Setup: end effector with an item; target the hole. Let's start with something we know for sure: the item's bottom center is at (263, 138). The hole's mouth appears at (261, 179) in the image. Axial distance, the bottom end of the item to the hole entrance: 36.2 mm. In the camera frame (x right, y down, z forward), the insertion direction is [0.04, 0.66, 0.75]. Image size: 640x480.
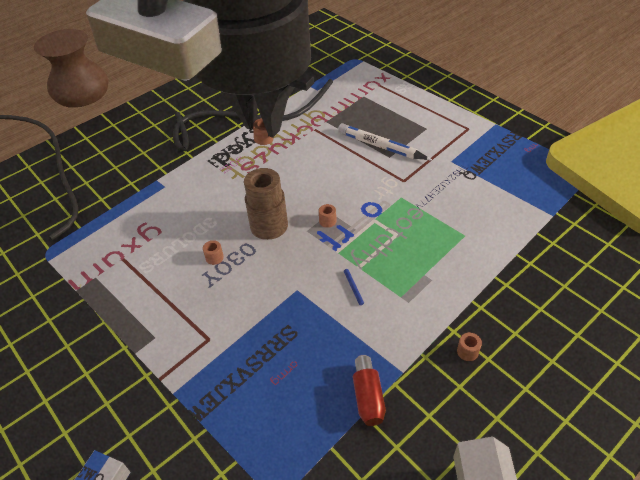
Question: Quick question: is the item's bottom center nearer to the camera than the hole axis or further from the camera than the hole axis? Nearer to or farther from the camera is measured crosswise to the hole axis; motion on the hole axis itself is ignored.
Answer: further
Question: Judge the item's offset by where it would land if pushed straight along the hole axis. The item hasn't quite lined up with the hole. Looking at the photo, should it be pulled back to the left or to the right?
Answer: It should be pulled back to the left.
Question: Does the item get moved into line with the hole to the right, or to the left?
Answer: left
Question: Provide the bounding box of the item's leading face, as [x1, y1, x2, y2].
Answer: [253, 133, 273, 145]
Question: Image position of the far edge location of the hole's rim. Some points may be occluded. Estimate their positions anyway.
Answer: (260, 173)
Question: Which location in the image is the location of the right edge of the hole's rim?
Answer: (271, 178)
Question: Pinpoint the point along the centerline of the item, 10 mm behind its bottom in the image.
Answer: (263, 128)
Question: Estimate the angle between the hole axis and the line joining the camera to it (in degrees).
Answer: 47.8°
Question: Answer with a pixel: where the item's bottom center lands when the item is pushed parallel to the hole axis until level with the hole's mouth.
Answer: (268, 173)
